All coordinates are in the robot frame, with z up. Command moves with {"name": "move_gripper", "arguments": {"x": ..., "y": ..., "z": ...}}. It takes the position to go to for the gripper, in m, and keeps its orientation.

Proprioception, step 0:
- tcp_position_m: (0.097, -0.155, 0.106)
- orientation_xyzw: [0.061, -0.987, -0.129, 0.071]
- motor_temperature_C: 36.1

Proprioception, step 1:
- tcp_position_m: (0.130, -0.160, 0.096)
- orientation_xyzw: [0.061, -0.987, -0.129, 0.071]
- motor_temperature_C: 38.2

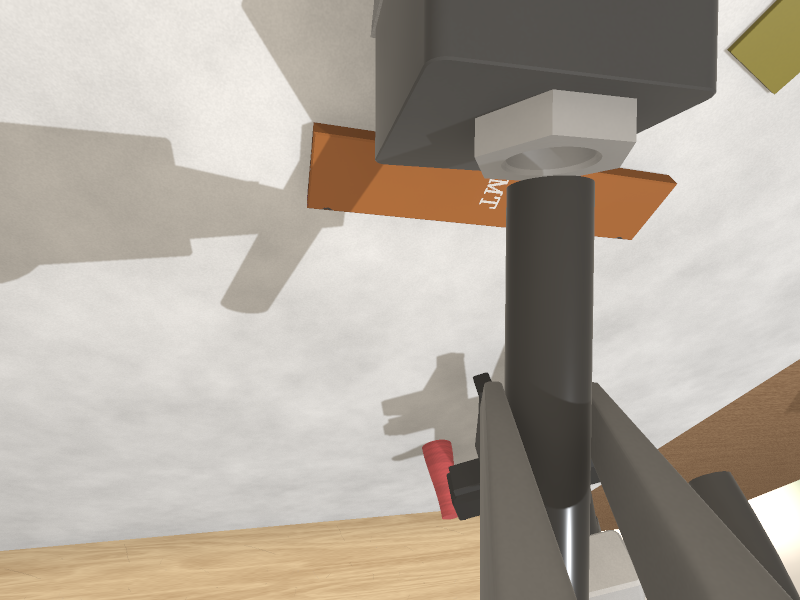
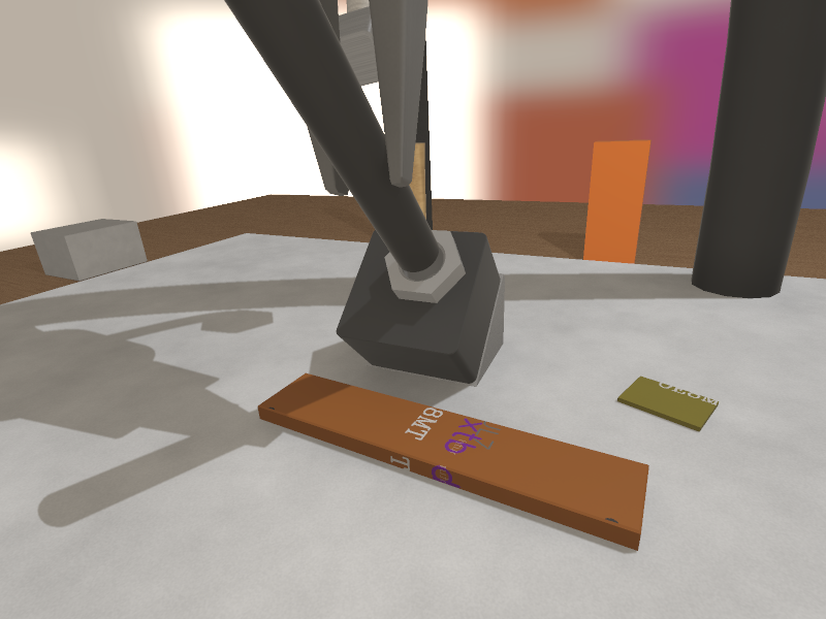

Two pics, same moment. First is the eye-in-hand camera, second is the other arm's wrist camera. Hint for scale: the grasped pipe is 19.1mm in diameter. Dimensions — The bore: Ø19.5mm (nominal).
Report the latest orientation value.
[0.061, -0.987, -0.129, 0.071]
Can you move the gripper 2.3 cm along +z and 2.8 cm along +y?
{"name": "move_gripper", "arguments": {"x": 0.130, "y": -0.132, "z": 0.119}}
